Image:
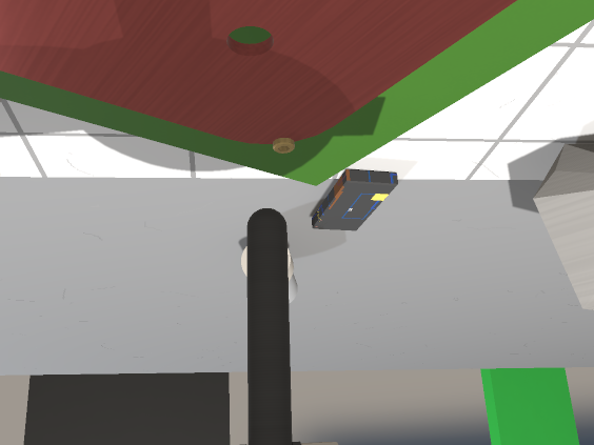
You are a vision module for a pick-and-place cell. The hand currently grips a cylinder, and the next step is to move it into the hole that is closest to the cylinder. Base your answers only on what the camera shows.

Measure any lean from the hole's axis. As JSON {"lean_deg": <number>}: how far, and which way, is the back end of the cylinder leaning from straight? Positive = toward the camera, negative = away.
{"lean_deg": -4.9}
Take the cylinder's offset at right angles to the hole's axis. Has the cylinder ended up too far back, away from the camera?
Yes
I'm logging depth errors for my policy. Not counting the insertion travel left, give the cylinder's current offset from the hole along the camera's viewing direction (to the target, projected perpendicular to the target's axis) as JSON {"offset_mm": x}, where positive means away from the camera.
{"offset_mm": 2.9}
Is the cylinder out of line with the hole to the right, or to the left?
right
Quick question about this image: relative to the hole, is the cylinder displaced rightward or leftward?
It's displaced rightward.
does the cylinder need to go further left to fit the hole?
yes
